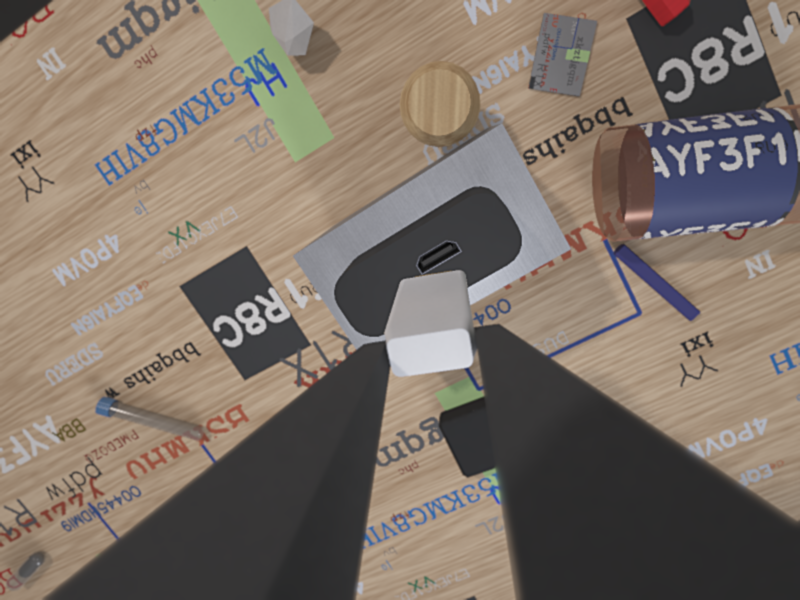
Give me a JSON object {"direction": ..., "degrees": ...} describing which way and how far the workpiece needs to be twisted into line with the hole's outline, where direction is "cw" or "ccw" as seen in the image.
{"direction": "ccw", "degrees": 21}
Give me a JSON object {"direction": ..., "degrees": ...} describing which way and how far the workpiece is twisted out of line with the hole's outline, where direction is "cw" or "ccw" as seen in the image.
{"direction": "cw", "degrees": 21}
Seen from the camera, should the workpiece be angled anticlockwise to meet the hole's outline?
Yes
